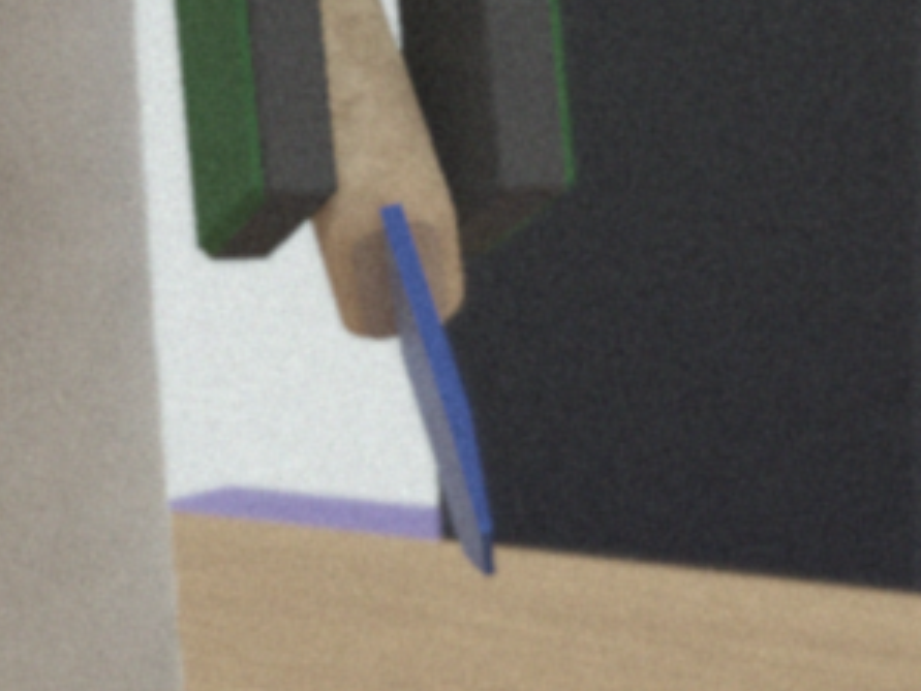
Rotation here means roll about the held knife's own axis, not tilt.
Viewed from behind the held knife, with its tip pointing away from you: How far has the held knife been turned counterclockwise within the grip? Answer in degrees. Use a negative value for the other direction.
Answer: -18

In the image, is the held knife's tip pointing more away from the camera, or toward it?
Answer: toward
